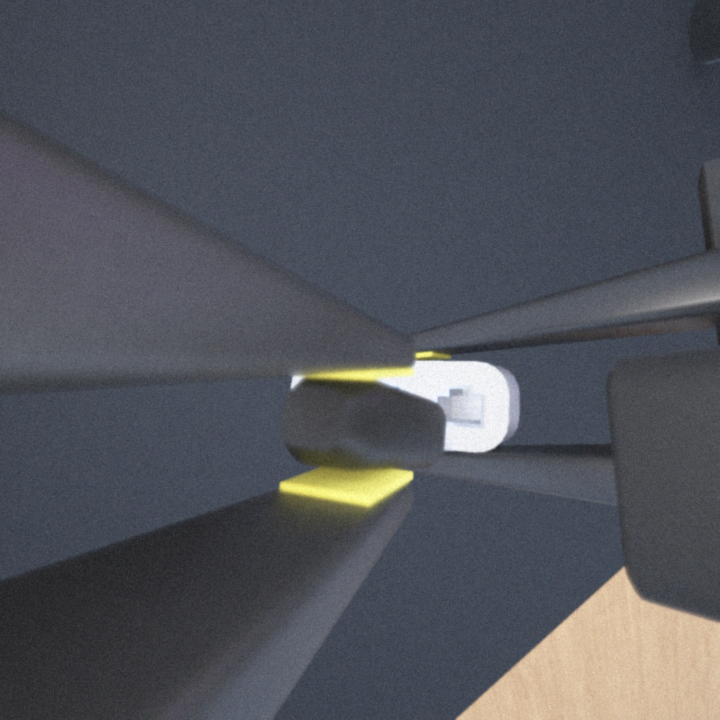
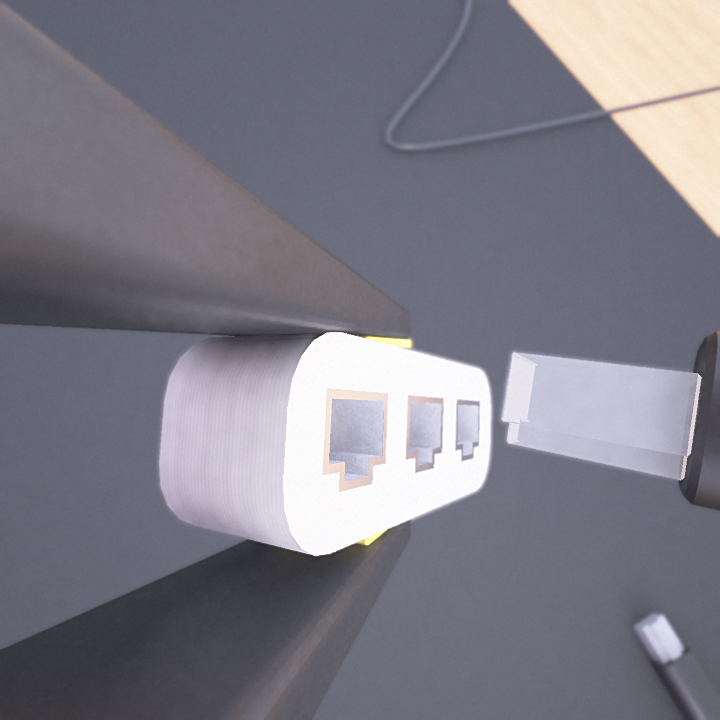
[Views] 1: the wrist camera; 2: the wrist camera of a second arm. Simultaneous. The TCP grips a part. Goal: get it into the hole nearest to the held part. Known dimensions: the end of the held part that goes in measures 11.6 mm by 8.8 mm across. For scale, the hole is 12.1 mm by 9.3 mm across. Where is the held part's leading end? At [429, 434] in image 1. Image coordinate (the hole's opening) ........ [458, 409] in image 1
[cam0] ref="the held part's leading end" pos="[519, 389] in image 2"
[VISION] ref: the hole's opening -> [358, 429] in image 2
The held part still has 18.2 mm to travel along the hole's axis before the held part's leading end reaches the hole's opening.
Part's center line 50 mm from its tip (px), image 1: [325, 419]
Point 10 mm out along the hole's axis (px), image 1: [447, 411]
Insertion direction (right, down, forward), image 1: [0.44, 0.06, 0.90]
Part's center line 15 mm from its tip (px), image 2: [691, 416]
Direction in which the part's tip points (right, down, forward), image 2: [-0.85, -0.12, 0.52]
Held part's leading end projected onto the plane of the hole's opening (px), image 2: [368, 386]
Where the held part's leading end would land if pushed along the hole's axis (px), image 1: [451, 428]
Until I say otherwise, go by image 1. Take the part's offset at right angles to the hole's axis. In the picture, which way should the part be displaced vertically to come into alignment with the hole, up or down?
Up
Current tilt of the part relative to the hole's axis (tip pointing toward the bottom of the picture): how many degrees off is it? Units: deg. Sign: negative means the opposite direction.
7
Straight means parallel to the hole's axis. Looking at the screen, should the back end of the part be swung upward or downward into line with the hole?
downward
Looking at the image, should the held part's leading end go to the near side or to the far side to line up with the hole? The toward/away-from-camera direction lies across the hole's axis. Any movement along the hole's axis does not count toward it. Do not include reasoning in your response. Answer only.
Near side
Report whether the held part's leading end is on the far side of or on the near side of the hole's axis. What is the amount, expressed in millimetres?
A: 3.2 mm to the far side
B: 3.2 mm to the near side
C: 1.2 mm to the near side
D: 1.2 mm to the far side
A
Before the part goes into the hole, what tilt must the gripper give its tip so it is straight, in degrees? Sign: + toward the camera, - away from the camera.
+2°
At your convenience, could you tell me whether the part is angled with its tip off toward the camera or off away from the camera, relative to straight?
Away
